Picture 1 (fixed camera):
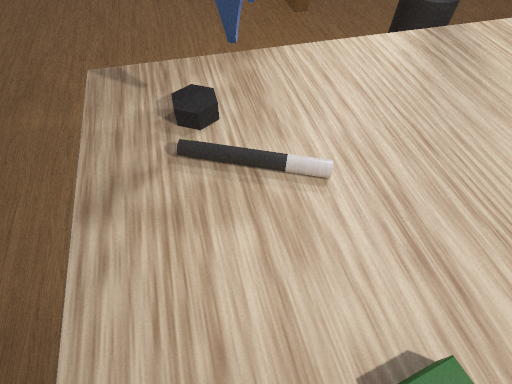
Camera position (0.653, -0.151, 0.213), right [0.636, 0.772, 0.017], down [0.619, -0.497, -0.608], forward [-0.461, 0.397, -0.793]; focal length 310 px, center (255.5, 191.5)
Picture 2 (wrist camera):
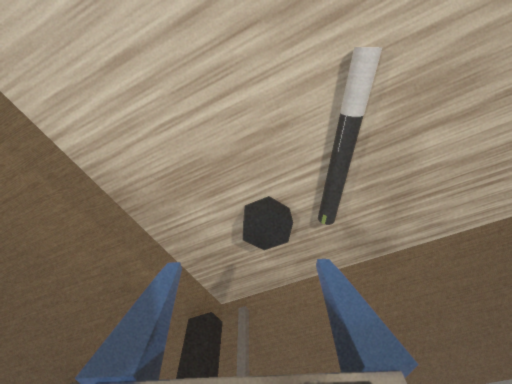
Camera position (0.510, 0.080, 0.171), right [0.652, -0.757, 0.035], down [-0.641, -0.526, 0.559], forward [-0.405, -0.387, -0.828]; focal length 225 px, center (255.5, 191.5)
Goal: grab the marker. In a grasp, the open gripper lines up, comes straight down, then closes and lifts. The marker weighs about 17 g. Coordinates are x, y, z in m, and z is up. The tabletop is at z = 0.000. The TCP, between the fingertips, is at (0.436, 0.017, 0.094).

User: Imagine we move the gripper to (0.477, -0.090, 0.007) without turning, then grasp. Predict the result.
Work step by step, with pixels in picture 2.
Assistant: Open fingertips: (324, 211) and (398, 210)
Their height above the table: 0.007 m
Way in: a finger hits the marker at (326, 219).
Answer: A finger hits the marker on the way in.
